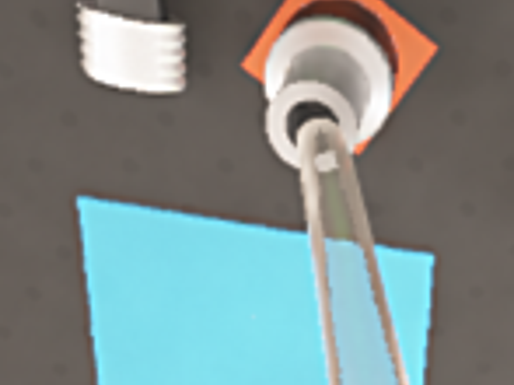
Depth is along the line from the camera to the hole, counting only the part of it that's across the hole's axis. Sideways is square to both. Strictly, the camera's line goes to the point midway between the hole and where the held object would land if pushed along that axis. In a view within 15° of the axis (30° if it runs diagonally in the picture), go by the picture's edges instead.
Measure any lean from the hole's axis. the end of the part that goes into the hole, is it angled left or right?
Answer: left

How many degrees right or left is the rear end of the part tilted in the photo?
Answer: 8° right.

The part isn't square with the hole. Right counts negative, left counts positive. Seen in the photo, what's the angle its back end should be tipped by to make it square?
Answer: 8°

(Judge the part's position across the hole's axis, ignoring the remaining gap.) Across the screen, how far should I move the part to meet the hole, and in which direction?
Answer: 2.7 mm to the left

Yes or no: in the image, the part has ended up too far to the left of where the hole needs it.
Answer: No

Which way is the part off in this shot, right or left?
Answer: It's off to the right.
